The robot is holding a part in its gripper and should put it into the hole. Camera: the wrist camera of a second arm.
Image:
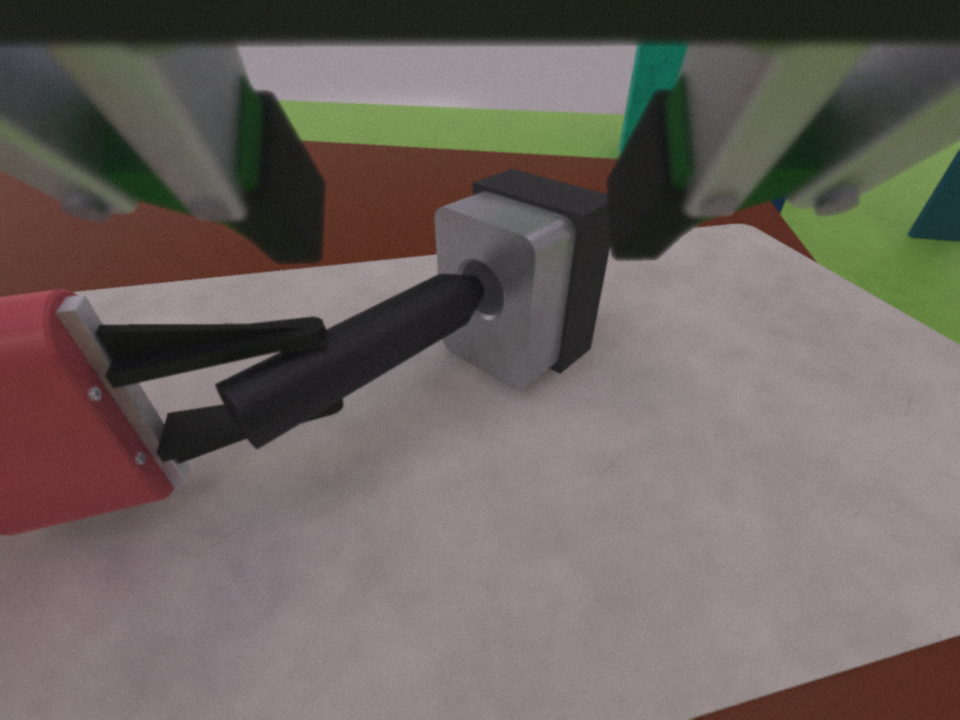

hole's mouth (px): (479, 290)
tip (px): (474, 287)
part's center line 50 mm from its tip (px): (399, 328)
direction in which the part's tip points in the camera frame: [0.70, -0.47, 0.54]
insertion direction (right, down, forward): [0.68, -0.46, 0.57]
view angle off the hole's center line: 51°
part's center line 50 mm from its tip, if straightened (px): (400, 327)
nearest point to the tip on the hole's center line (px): (474, 293)
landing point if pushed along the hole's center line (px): (480, 284)
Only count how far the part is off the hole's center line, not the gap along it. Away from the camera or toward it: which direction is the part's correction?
Away from the camera.
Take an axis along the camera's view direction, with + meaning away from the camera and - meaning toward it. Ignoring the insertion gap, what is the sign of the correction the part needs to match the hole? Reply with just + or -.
+
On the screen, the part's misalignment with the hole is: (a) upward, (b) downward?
(a) upward
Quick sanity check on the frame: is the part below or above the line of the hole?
Above
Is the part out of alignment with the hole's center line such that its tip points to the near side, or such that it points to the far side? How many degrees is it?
near side, 2°
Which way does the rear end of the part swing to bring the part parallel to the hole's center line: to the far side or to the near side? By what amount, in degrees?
near side, 2°
